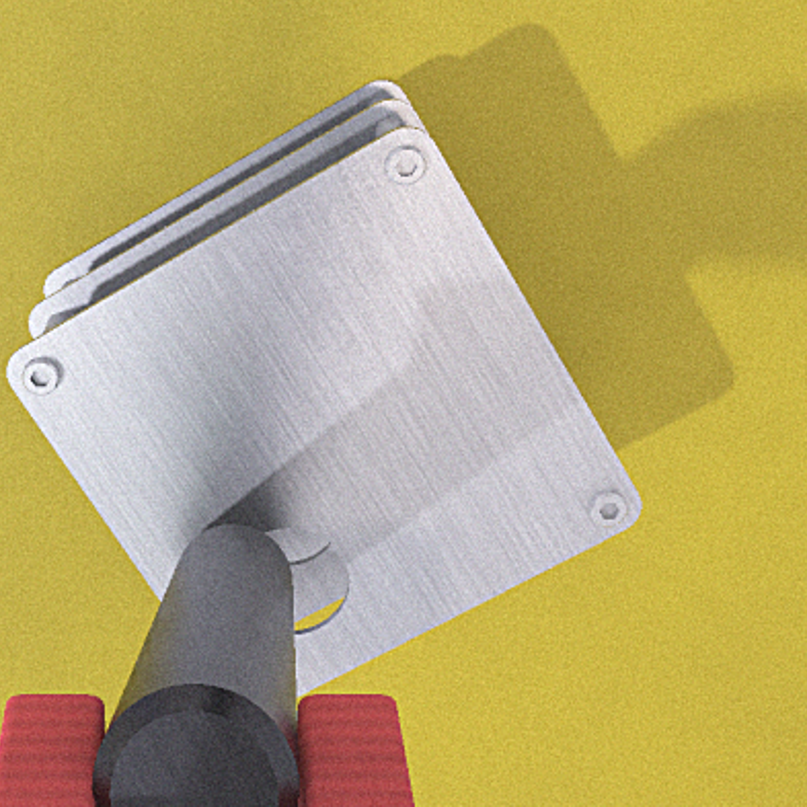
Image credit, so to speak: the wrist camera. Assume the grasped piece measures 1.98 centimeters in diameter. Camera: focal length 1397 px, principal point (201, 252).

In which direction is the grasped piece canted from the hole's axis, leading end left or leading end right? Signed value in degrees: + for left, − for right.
-1
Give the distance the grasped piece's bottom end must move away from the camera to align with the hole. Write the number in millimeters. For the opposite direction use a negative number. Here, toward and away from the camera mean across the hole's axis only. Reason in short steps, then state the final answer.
Leading end at (233, 581), hole at (289, 582)
Gap along the axis ≈ 4.5 mm
Pushed straight in, it lands at (234, 568)
Its miss has a component of 14.8 px towards the camera
Scale that way ≈ 5.23 px/mm
Offset = 14.8 / 5.23 = 2.8 mm
Final answer: 2.8
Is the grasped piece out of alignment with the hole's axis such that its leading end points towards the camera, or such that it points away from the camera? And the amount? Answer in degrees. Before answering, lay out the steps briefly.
If it were straight, the grasped piece would be seen about 30° from end-on
It's seen about 11° from end-on
Its rear end leans 30 - 11 = 19° towards the camera, so its leading end points away from the camera
Final answer: Away, 19 deg
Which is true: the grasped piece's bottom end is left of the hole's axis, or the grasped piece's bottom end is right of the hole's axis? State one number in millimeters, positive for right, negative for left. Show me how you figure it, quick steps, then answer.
Leading end at (233, 581), hole at (289, 582)
Gap along the axis ≈ 4.5 mm
Pushed straight in, it lands at (234, 568)
Its miss has a component of 54.9 px left
Scale that way ≈ 5.86 px/mm
Offset = 54.9 / 5.86 = 9.4 mm
Final answer: -9.4
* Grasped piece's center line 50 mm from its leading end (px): (220, 654)
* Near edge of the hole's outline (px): (288, 528)
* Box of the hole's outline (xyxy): [229, 528, 349, 634]
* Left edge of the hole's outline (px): (229, 582)
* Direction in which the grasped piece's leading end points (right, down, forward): [0.06, 0.04, 1.00]
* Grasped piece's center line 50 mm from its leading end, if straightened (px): (230, 772)
